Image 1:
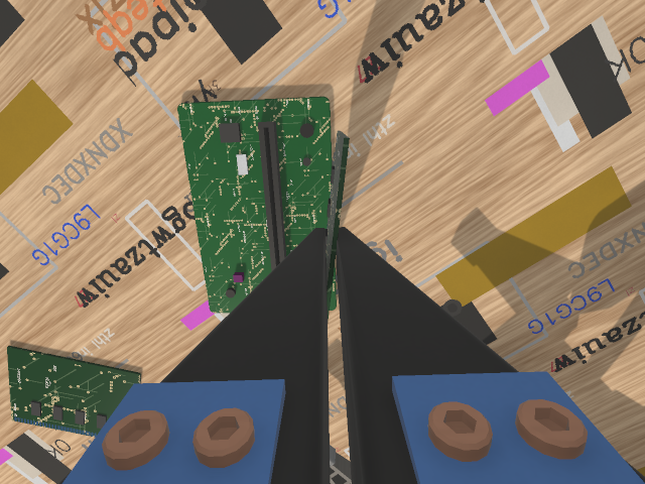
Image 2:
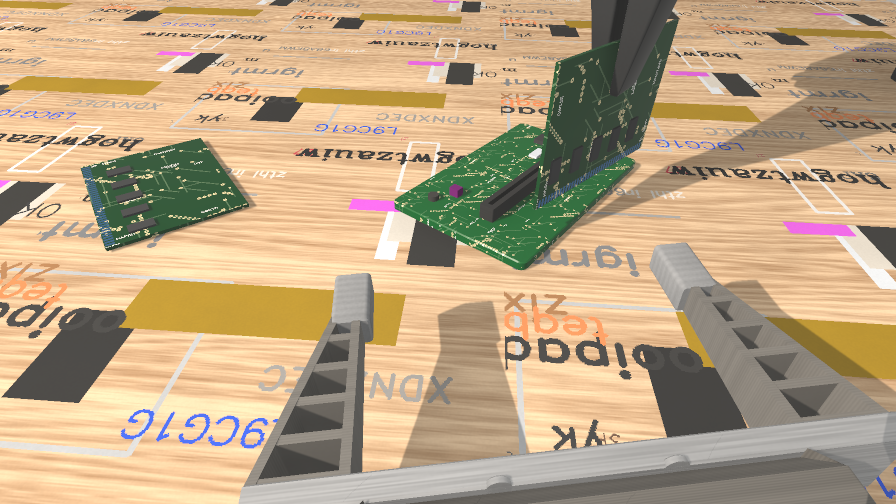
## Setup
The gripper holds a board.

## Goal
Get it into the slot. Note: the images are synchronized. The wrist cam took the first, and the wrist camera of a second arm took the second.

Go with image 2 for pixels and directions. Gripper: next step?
Twist the board 7.9° counterclockwise, as seen from its rear end. Move the board 24.4 mm left and 12.7 mm to the far side. Then guide it straight in.
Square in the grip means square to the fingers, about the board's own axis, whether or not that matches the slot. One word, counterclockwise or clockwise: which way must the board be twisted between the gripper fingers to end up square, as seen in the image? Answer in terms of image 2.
counterclockwise
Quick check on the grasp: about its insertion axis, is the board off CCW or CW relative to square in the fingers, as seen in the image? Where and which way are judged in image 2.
CW
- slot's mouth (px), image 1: (273, 214)
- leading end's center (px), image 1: (329, 219)
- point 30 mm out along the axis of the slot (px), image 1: (262, 232)
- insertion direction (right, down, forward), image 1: [0.03, -0.32, 0.95]
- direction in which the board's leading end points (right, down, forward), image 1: [0.01, -0.33, 0.94]
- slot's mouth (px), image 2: (538, 168)
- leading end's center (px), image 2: (591, 175)
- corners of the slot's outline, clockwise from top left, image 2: (489, 202), (575, 139), (579, 140), (493, 203)
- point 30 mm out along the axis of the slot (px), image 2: (546, 109)
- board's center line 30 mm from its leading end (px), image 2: (606, 112)
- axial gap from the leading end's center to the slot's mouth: 7.2 mm
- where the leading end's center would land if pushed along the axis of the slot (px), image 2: (588, 189)
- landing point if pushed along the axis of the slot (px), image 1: (329, 216)
